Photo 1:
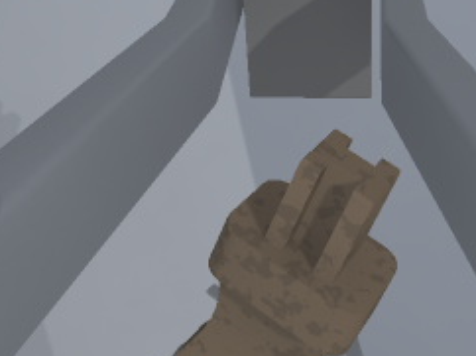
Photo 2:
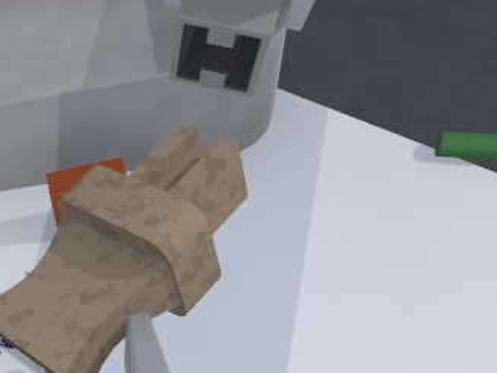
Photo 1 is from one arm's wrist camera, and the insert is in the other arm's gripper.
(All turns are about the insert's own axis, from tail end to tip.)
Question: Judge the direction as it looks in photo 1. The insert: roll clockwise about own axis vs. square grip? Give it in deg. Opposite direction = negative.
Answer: +24

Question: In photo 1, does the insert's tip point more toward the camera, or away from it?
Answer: toward
